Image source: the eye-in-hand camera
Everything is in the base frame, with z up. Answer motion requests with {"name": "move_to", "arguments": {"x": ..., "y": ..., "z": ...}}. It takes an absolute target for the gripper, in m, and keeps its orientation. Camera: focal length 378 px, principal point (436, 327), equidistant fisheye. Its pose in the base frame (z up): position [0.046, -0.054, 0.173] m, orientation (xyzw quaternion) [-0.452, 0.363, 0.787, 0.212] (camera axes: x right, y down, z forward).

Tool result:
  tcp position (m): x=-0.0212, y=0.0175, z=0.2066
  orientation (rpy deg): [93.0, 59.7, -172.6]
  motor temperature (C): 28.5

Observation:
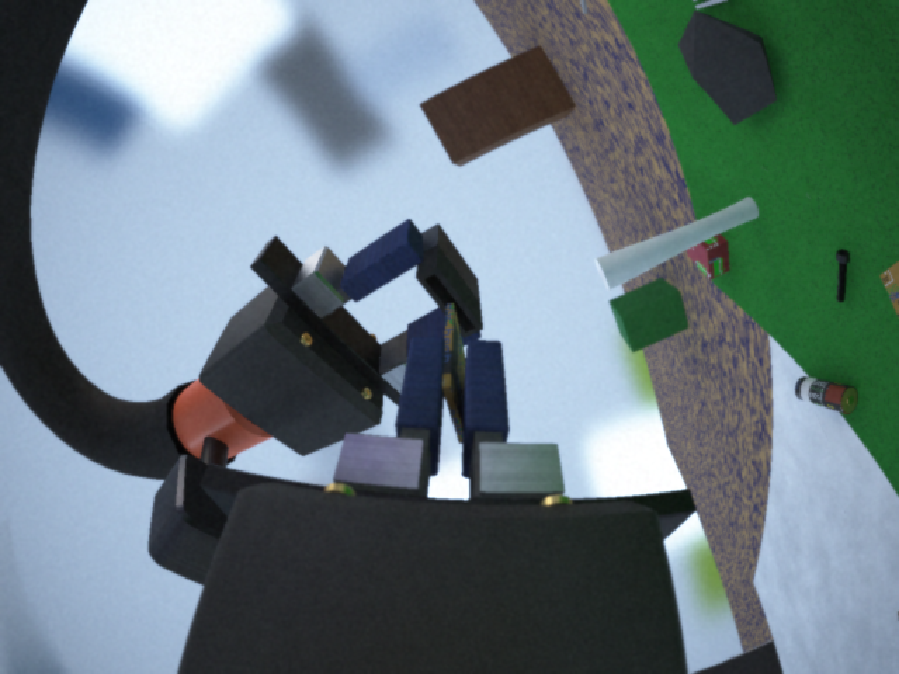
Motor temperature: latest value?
28.5 C

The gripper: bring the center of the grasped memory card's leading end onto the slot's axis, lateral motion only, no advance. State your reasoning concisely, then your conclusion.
Now at x=-0.0212, y=0.0175, z=0.2066
Move by x=0.0036, y=0.0000, z=0.0000
x: -0.0212 + 0.0036 = -0.0176
y: 0.0175 + 0.0000 = 0.0175
z: 0.2066 + 0.0000 = 0.2066
=> {"name": "move_to", "arguments": {"x": -0.0176, "y": 0.0175, "z": 0.2066}}
